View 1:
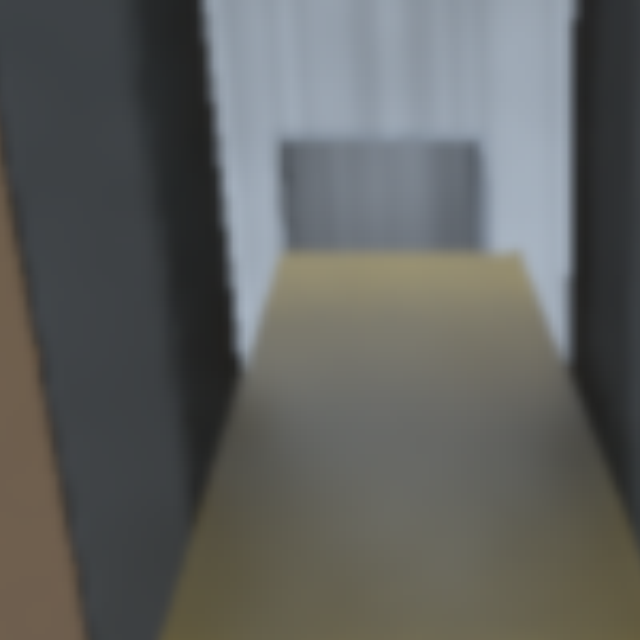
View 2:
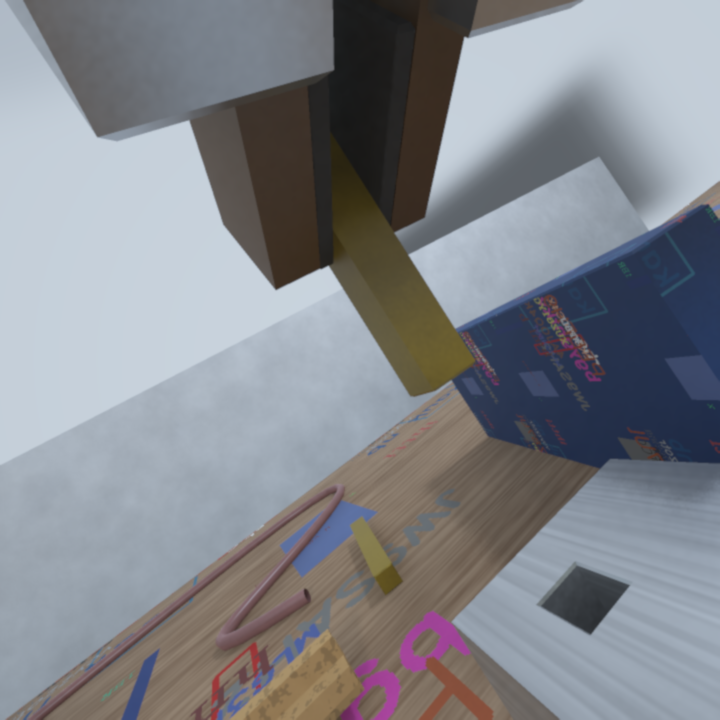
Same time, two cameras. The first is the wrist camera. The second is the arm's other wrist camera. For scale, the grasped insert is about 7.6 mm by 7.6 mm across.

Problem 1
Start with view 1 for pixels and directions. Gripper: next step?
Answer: It's lined up and straight, so push it straight in.
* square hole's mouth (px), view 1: [387, 256]
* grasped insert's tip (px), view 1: [406, 383]
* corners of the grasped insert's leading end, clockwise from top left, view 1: [280, 250], [519, 249], [525, 508], [298, 511]
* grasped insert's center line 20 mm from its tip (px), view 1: [412, 503]
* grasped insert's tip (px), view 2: [442, 381]
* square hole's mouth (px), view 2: [581, 594]
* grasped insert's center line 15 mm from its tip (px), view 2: [386, 291]
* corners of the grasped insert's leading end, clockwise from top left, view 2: [411, 398], [449, 372], [476, 362], [434, 392]
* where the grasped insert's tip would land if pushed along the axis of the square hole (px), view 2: [580, 593]
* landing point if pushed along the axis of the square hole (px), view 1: [388, 260]
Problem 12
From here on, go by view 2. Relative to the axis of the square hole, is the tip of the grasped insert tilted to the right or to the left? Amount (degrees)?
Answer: 1 degree left
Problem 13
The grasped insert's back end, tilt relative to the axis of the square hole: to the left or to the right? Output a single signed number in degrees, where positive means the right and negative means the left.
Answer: 1
